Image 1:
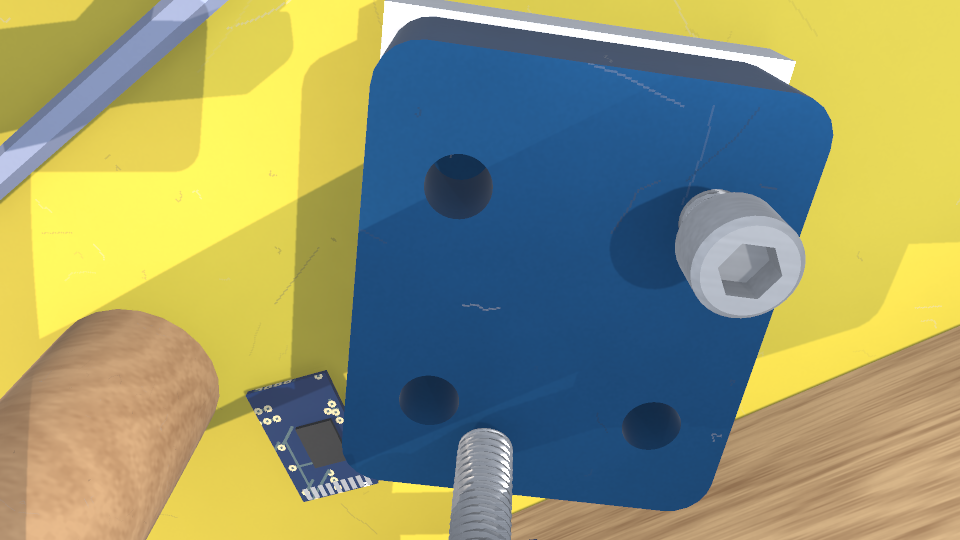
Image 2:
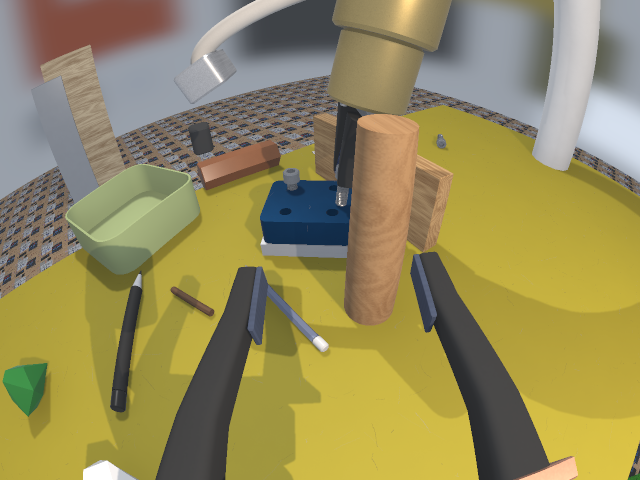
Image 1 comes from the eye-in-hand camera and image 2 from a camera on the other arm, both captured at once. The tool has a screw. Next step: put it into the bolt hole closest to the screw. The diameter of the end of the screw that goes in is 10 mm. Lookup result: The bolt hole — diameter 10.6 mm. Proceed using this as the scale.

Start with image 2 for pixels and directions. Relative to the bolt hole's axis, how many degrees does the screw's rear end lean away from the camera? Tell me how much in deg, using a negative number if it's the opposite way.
-2.4

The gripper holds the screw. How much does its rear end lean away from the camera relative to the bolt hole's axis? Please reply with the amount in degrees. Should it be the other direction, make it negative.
-2.4

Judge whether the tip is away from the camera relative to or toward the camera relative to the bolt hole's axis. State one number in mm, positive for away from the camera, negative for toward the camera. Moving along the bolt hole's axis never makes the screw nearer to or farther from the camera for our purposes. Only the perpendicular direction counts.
10.8

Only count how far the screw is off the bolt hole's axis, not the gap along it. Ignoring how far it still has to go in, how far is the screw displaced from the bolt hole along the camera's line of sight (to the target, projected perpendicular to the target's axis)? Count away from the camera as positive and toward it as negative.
+10.8 mm
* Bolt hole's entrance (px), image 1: (429, 400)
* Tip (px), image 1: (485, 447)
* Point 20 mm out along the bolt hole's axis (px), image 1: (421, 478)
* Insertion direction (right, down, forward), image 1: [0.00, -0.43, 0.90]
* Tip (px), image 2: (341, 203)
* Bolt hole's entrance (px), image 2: (332, 212)
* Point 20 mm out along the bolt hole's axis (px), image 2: (332, 192)
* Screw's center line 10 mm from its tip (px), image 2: (342, 193)
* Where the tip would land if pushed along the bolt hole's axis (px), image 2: (341, 205)
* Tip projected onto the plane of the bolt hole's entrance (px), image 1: (485, 439)

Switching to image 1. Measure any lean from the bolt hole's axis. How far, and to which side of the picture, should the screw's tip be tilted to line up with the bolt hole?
2.8° to the left
